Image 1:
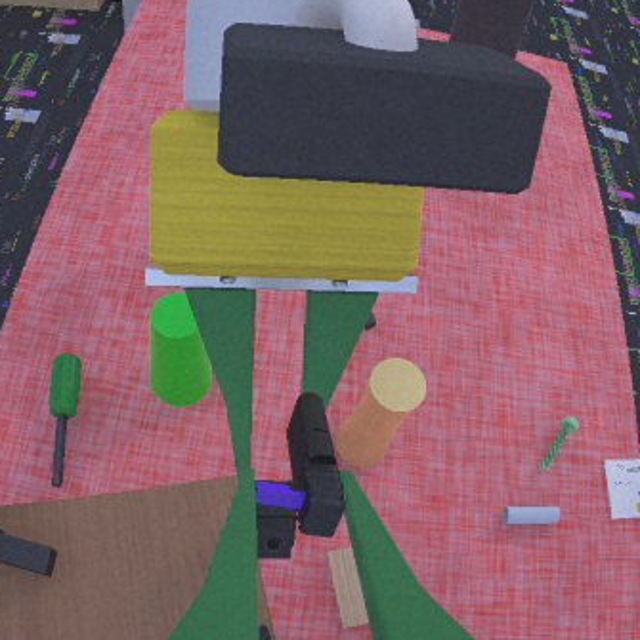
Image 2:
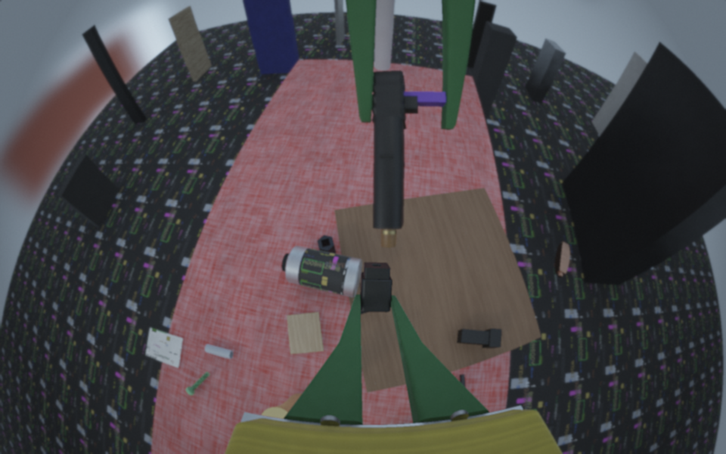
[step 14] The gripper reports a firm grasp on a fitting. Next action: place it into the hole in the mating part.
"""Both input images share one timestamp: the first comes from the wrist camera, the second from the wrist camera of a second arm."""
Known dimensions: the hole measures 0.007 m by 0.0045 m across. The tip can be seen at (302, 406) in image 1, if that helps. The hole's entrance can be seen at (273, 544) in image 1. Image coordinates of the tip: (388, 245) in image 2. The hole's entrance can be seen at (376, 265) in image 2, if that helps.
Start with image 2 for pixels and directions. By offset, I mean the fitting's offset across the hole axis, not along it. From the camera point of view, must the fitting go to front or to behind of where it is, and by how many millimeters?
To behind, 77 mm
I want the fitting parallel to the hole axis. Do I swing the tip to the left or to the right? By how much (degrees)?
2° left
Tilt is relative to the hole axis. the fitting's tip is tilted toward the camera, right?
no
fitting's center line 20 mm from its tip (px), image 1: (310, 453)
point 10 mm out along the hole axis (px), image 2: (377, 246)
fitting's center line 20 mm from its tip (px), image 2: (389, 164)
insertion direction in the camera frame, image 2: [-0.04, 1.00, 0.06]
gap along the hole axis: 21 mm
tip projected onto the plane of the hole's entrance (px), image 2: (384, 321)
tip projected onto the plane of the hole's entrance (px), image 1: (298, 363)
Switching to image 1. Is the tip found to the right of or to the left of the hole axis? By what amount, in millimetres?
11 mm right
